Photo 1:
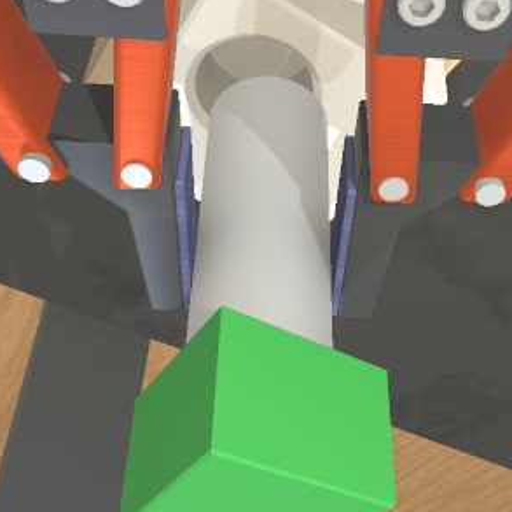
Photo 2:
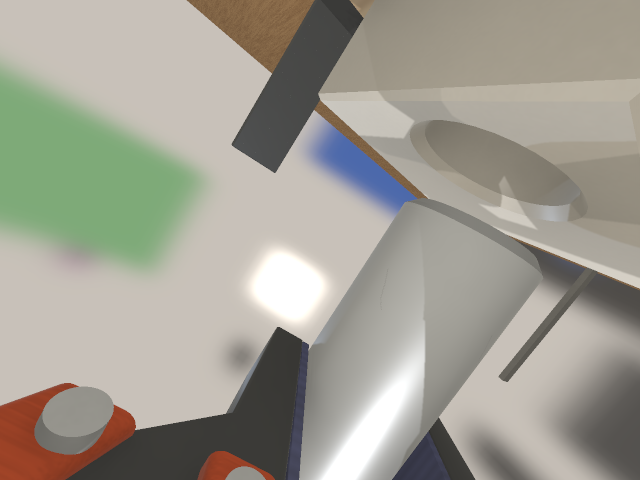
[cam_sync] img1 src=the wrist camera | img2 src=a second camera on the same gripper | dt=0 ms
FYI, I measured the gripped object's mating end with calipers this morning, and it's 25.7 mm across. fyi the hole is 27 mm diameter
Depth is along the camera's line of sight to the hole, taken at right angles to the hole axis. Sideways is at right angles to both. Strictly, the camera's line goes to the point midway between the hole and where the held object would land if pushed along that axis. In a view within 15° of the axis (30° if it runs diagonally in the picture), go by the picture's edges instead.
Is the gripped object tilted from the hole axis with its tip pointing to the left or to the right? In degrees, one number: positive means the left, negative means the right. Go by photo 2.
+1

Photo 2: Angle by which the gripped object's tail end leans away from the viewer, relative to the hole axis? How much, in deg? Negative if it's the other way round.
+1

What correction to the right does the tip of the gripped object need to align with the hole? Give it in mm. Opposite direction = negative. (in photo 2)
-3.8

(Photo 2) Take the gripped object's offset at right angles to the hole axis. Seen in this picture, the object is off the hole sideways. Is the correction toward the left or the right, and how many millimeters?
Toward the left, 3.8 mm
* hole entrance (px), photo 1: (253, 95)
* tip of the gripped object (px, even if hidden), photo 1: (268, 120)
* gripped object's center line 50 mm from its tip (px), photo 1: (261, 298)
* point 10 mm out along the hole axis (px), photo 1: (250, 123)
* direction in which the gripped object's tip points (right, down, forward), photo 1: [-0.01, -0.81, 0.59]
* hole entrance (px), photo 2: (484, 174)
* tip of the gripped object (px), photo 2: (472, 229)
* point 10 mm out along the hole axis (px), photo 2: (451, 220)
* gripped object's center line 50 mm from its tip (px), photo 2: (328, 436)
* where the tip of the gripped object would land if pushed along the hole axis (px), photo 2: (504, 186)
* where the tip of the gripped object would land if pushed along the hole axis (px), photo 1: (271, 93)
